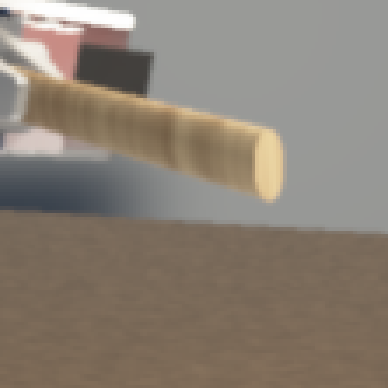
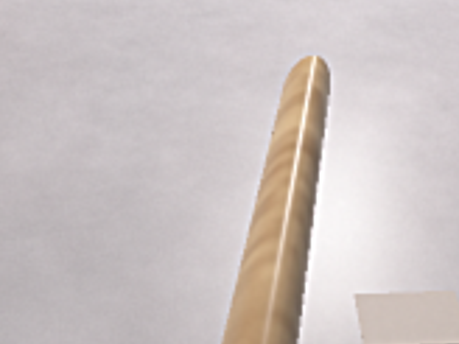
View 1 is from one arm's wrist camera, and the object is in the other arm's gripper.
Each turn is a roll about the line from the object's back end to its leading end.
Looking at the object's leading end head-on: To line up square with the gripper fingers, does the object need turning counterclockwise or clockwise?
clockwise
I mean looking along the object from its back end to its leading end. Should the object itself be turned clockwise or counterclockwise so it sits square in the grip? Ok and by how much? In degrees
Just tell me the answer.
counterclockwise, 17.6°
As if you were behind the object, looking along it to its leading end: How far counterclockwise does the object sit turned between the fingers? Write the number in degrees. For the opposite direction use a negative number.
-17.6
